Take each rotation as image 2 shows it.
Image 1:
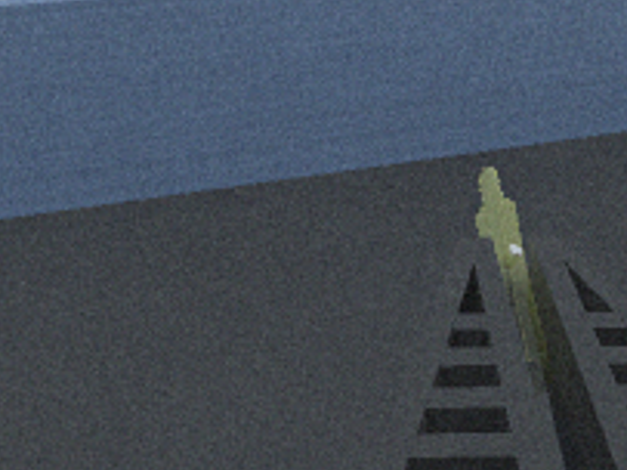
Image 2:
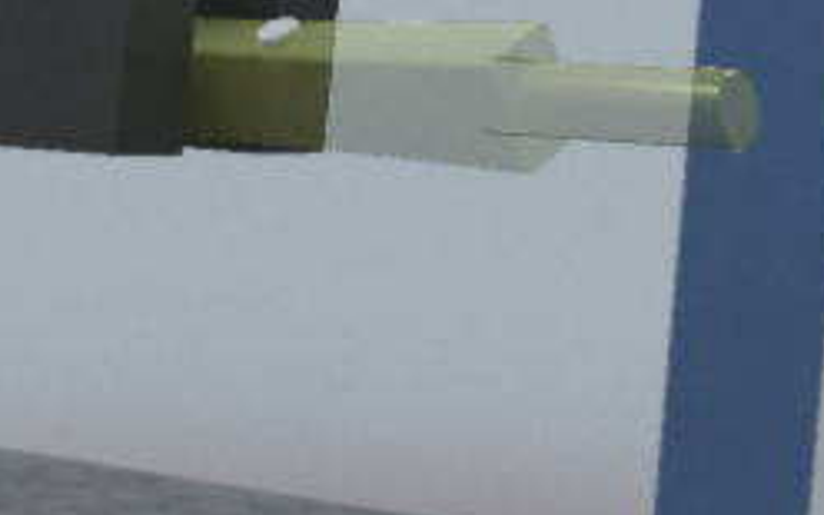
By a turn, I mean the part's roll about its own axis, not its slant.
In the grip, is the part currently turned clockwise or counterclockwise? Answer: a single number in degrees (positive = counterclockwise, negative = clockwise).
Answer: 30
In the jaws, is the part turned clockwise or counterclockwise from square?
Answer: counterclockwise
